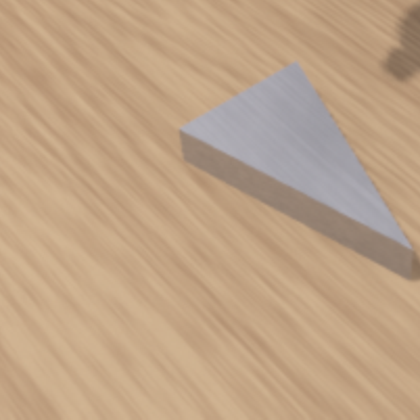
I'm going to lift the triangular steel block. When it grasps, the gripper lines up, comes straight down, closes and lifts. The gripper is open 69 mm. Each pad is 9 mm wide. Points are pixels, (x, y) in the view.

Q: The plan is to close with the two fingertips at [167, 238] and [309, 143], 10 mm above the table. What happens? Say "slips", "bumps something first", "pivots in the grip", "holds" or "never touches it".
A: bumps something first
